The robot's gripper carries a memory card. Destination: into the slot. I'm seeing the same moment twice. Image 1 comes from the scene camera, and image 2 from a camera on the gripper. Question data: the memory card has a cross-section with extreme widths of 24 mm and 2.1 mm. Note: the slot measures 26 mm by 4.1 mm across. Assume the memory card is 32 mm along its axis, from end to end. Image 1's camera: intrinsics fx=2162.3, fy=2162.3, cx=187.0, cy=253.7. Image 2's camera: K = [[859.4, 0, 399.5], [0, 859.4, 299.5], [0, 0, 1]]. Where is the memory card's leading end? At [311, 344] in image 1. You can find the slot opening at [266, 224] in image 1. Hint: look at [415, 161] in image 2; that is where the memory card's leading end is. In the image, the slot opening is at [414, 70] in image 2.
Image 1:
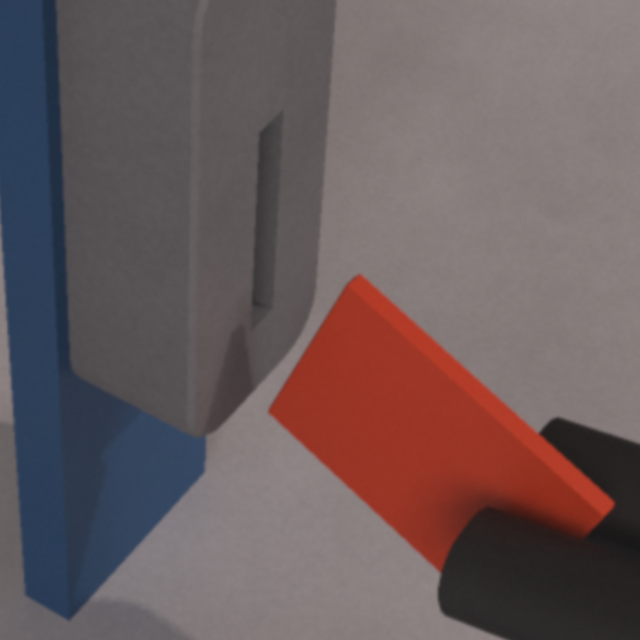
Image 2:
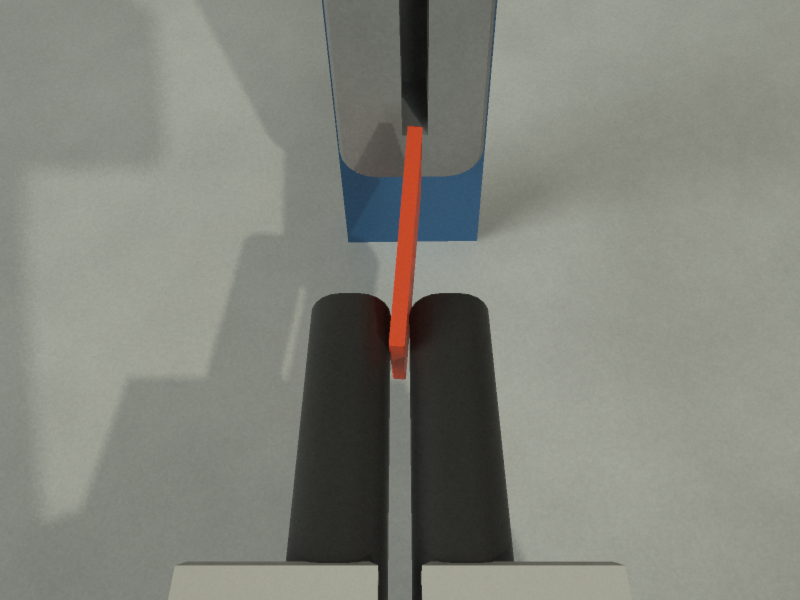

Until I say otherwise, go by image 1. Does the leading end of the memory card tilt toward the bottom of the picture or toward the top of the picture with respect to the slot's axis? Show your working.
Leading end at [311, 344]
20 mm back along its center line: [461, 482]
If it were straight, that would be at [488, 431]
The difference has a component of 59.2 px toward the bottom of the picture
At about 10.4 px/mm, that's 59.2 / 10.4 = 5.7 mm
Its rear end leans asin(5.7 / 20) = 17° that way, so its leading end points toward the top of the picture
=> up

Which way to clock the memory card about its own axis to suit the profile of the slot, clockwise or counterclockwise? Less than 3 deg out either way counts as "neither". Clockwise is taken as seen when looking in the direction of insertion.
neither

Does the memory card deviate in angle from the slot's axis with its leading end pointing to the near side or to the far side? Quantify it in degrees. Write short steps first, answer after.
If it were straight, the memory card would be seen about 70° from end-on
It's seen about 82° from end-on
Its rear end leans 82 - 70 = 12° to the far side, so its leading end points to the near side
=> near side, 12 deg

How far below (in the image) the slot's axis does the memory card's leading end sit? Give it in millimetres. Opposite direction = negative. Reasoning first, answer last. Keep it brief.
Leading end at [311, 344], slot at [266, 224]
Gap along the axis ≈ 5.9 mm
Pushed straight in, it lands at [261, 320]
Its miss has a component of 88.3 px toward the bottom of the picture
Scale that way ≈ 10.2 px/mm
Offset = 88.3 / 10.2 = 8.7 mm
=> 8.7

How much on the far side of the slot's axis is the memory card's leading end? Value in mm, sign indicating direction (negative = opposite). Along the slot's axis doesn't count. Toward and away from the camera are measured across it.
9.6

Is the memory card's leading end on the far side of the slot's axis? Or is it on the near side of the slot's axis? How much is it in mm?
far side, 9.6 mm
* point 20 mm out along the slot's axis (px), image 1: [448, 309]
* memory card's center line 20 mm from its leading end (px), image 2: [404, 285]
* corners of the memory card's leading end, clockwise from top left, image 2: [407, 125], [422, 126], [421, 192], [408, 191]
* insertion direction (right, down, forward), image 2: [0.00, -0.82, 0.58]
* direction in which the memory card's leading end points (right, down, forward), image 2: [0.08, -0.96, 0.27]
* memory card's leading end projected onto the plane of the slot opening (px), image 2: [414, 135]
